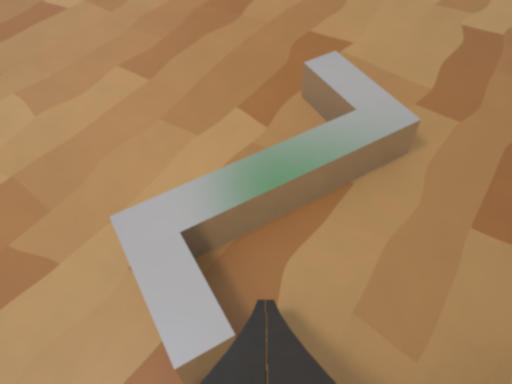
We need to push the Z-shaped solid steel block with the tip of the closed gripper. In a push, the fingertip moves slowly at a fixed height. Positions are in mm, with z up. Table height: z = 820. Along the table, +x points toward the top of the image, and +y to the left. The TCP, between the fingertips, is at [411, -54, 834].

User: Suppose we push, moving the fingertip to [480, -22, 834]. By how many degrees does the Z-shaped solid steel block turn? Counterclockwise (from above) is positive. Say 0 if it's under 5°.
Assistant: -19

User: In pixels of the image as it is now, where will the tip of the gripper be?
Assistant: [200, 180]

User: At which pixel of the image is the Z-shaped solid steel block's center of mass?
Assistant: [277, 180]

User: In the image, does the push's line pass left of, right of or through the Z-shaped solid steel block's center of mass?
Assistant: Left of it

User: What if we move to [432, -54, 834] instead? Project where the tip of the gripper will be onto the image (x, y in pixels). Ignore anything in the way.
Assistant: [265, 266]

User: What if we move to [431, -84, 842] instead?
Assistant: [336, 259]

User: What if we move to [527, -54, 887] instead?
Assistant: [261, 34]

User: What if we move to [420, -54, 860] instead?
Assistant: [266, 261]

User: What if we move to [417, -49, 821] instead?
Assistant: [253, 311]

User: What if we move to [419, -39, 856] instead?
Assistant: [224, 270]

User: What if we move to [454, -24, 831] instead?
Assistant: [200, 228]
